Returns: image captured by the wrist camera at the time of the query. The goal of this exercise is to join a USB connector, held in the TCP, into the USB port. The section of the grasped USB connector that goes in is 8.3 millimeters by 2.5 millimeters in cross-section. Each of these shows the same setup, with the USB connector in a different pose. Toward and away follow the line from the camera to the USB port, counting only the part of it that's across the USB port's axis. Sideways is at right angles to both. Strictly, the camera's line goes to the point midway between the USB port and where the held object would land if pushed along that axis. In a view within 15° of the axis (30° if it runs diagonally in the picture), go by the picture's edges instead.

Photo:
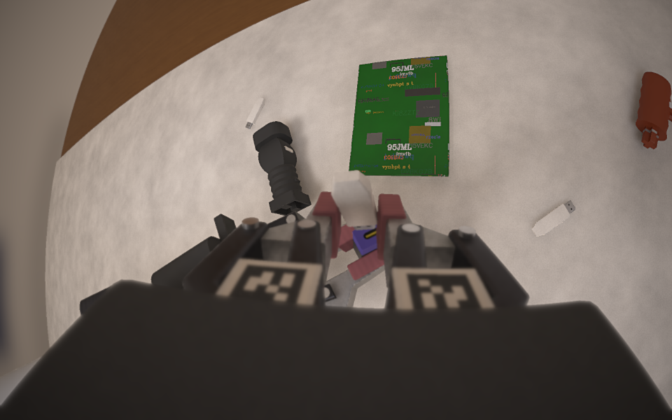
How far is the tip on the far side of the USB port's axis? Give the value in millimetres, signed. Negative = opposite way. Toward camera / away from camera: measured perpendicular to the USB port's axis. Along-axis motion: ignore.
-1
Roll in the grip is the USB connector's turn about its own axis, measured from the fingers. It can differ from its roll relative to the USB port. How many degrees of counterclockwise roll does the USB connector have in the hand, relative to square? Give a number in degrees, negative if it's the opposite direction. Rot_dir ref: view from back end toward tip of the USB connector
3.4
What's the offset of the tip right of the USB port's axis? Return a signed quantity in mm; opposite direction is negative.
-4
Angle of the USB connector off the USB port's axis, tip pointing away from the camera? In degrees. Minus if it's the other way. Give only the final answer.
0.1
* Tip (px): [364, 226]
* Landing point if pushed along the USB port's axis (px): [364, 234]
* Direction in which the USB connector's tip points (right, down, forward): [0.21, 0.41, 0.89]
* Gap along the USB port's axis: 9 mm

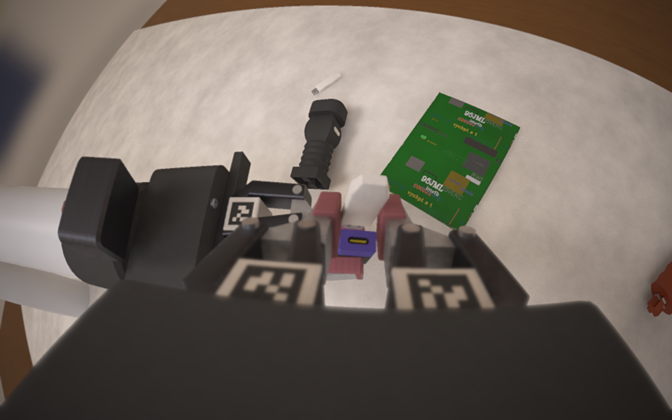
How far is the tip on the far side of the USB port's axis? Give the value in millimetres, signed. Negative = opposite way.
1
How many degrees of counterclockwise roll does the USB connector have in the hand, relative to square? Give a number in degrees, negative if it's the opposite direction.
0.0
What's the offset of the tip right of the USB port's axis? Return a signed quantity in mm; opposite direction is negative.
-4
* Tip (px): [352, 225]
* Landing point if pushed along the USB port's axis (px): [349, 234]
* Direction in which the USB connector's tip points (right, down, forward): [-0.10, 0.37, 0.92]
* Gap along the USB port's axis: 10 mm

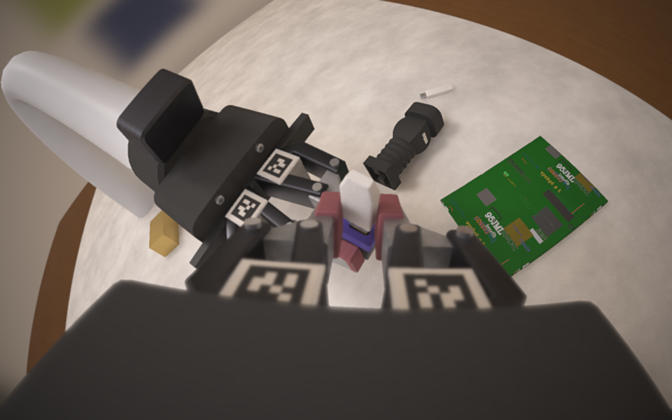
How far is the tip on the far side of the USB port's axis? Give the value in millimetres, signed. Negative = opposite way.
0
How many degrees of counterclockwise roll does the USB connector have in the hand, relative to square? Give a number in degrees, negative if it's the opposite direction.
-27.7
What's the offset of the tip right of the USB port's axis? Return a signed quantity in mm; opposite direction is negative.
0
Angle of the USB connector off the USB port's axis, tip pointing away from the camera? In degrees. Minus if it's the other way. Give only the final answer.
-0.1
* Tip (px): [359, 226]
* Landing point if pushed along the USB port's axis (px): [358, 228]
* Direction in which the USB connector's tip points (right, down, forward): [0.06, 0.38, 0.92]
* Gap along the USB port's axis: 3 mm

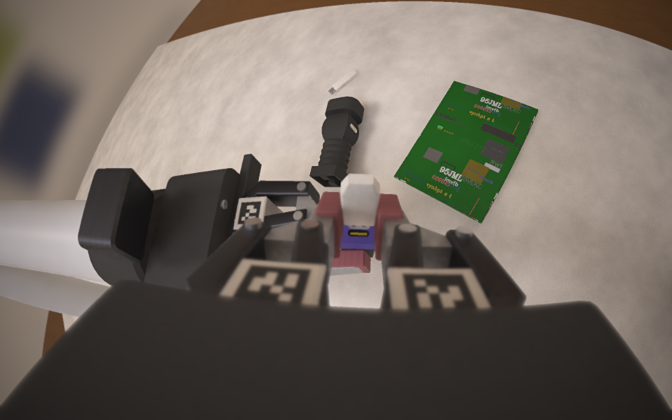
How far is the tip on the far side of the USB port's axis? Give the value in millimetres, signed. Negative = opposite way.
0
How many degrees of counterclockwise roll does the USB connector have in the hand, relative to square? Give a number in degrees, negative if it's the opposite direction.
0.0
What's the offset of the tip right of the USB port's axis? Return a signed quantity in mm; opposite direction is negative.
0
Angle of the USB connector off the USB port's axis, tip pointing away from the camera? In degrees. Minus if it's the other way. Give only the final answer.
0.0
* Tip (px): [358, 225]
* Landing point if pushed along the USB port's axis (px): [358, 233]
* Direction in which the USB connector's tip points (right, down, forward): [0.06, 0.38, 0.92]
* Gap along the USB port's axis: 9 mm

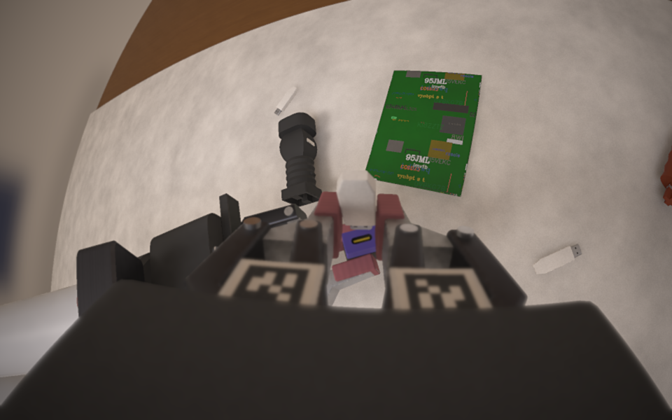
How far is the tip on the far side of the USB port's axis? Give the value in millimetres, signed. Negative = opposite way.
1
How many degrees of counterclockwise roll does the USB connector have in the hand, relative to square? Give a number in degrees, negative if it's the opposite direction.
0.0
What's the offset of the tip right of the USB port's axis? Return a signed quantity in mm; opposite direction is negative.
0
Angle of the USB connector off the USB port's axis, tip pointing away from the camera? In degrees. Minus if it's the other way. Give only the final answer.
-0.8
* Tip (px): [361, 226]
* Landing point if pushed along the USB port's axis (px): [360, 235]
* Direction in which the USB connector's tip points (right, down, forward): [0.12, 0.41, 0.90]
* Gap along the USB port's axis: 11 mm

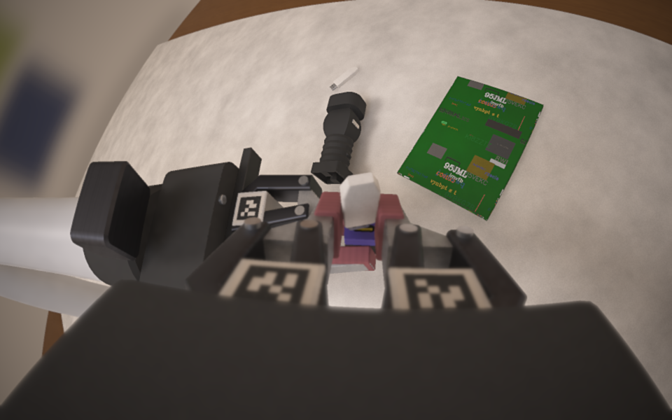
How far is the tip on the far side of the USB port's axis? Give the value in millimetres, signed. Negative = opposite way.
0
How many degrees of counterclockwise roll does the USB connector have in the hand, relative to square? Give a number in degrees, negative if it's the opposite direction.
13.2
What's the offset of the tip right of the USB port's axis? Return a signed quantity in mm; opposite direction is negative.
-2
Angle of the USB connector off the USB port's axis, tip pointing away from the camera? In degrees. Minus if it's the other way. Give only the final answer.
0.0
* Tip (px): [358, 225]
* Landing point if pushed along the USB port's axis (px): [358, 227]
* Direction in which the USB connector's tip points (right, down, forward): [0.06, 0.38, 0.92]
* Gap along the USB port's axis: 2 mm

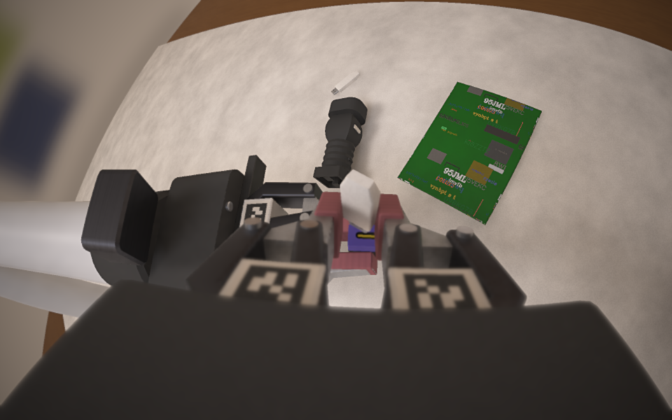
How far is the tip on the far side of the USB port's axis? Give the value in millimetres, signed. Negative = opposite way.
1
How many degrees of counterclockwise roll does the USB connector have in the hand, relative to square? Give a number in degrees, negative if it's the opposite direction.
-28.7
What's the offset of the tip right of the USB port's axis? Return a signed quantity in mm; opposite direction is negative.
-3
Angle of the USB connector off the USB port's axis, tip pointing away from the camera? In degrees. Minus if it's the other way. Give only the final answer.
0.0
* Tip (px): [358, 225]
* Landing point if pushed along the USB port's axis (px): [358, 233]
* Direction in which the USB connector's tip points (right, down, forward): [0.06, 0.38, 0.92]
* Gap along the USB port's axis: 9 mm

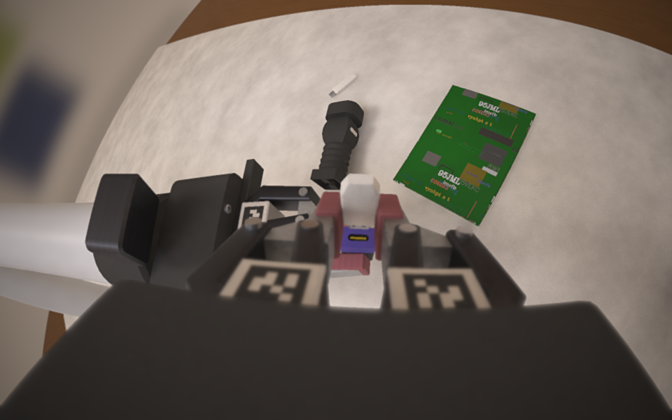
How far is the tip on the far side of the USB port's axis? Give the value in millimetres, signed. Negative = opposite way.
0
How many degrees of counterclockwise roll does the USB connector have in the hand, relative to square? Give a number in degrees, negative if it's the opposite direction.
0.0
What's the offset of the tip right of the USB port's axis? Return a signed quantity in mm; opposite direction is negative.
0
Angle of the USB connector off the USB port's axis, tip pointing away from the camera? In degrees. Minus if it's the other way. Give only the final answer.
0.0
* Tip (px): [358, 225]
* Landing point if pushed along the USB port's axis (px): [358, 237]
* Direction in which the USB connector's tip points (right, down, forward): [0.06, 0.38, 0.92]
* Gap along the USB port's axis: 14 mm
